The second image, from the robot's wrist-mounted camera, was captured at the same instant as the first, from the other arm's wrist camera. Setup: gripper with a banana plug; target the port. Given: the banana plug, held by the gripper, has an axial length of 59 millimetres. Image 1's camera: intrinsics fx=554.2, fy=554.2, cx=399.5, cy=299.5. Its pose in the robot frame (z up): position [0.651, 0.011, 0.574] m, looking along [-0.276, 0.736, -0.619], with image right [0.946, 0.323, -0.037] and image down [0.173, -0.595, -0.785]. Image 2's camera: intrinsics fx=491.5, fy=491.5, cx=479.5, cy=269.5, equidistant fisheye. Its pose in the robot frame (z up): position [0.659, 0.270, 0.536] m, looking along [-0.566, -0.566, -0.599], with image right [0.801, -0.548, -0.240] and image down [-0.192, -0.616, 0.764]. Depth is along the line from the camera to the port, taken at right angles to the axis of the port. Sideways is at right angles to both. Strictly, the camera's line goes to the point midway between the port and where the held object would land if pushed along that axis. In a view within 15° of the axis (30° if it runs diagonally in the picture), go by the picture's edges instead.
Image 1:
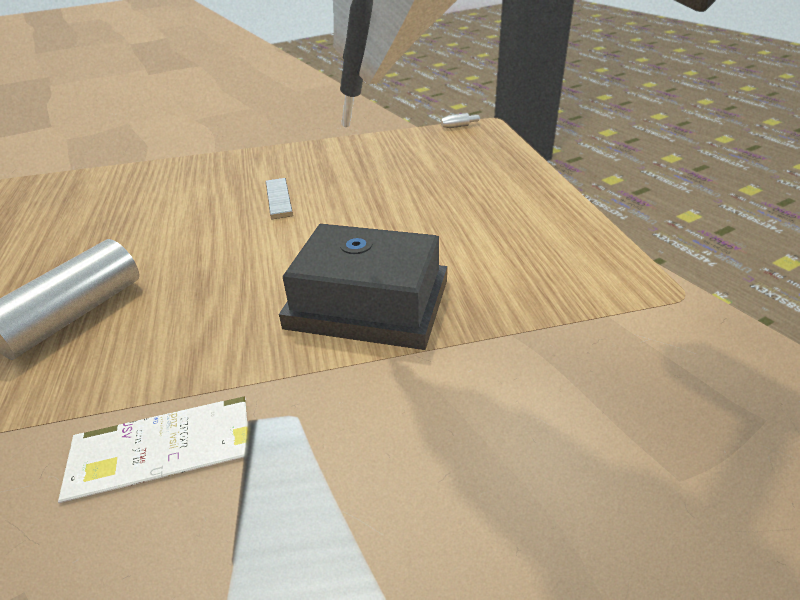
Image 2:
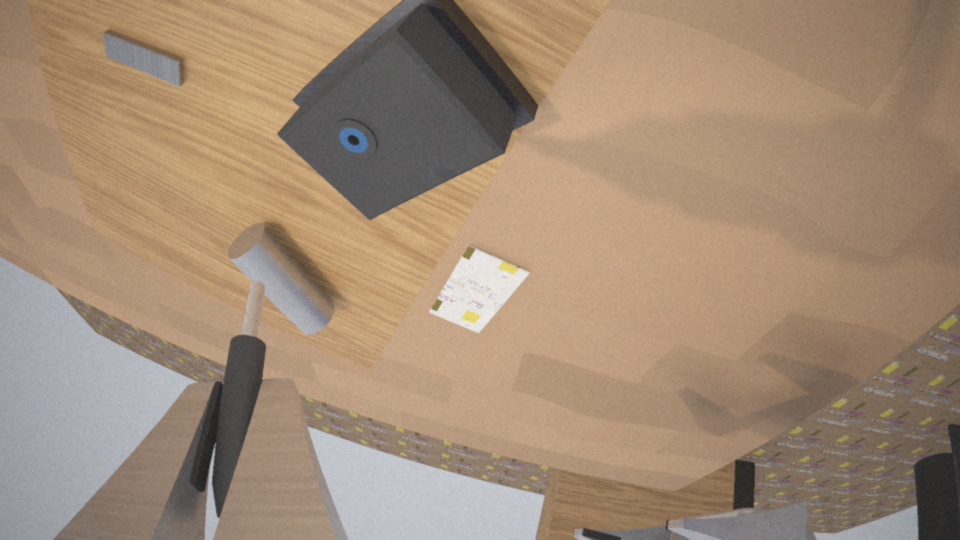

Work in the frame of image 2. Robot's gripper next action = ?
Tilt the banana plug's tail end 16.0° to the left and 13.9° further from the camera, pivoting on its tip. Move the banana plug 0.6 mm to the right and 0.6 mm further from the camera. Then push it straight in.
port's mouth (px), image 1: (356, 243)
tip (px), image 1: (345, 125)
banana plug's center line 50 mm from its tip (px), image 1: (361, 16)
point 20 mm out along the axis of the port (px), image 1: (352, 209)
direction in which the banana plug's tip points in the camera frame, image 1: [-0.19, 0.57, 0.80]
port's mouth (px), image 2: (353, 140)
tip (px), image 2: (258, 284)
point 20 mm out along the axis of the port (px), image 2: (327, 179)
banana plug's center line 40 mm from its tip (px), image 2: (237, 431)
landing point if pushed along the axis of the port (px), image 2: (352, 138)
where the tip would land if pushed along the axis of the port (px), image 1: (357, 242)
